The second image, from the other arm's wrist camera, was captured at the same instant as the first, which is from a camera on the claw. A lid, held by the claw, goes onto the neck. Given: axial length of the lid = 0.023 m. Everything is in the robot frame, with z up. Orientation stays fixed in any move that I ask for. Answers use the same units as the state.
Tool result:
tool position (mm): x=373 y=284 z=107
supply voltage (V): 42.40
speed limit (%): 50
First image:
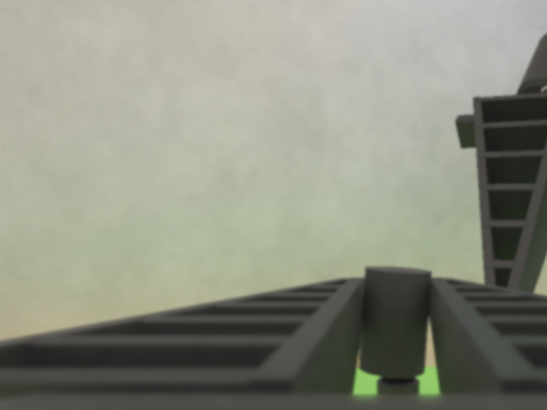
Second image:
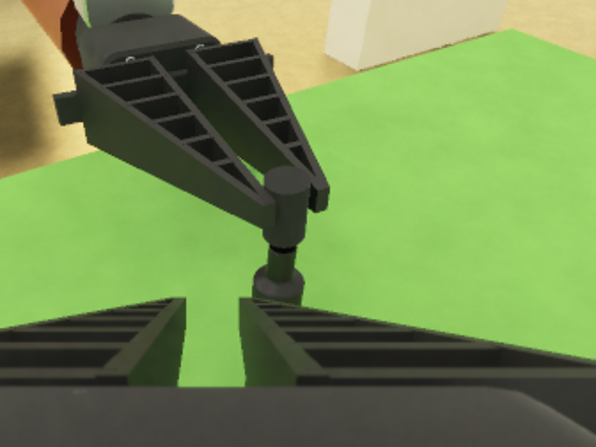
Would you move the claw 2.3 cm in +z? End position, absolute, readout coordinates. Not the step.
x=373 y=284 z=130
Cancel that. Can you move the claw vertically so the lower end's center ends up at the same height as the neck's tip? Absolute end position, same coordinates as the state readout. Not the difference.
x=373 y=284 z=104
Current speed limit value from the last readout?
50%
